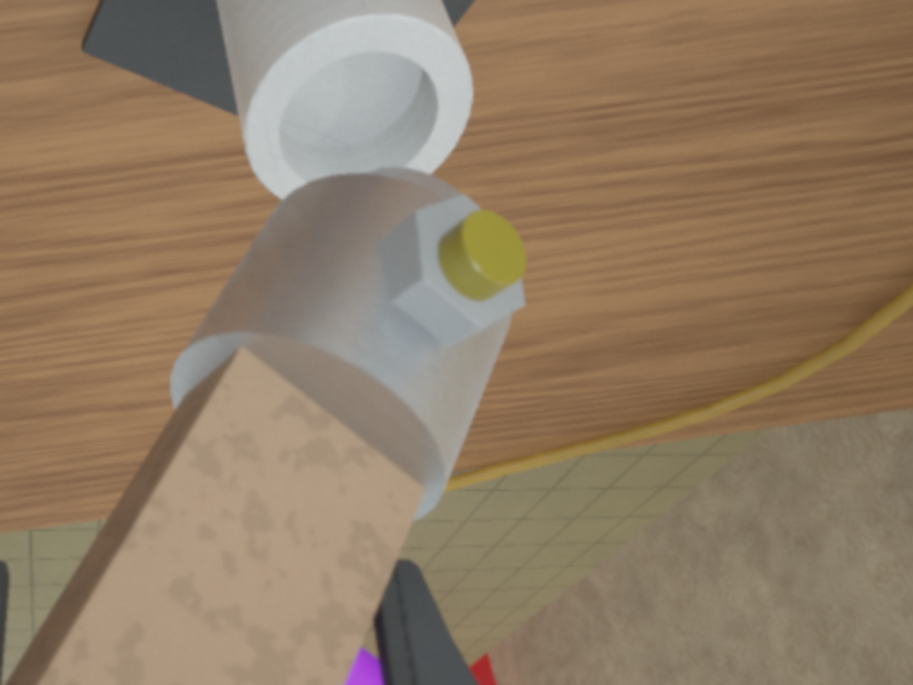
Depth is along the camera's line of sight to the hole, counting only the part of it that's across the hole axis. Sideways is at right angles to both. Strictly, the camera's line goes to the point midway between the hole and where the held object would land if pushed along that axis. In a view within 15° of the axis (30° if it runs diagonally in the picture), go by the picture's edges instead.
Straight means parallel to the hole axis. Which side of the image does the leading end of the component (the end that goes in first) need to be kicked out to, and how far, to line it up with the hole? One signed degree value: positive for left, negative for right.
29°
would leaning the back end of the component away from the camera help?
yes
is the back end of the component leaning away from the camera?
no
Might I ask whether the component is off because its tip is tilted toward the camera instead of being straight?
No
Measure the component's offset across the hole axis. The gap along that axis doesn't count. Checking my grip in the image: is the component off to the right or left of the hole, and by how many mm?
Right, 2 mm
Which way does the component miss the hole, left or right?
right
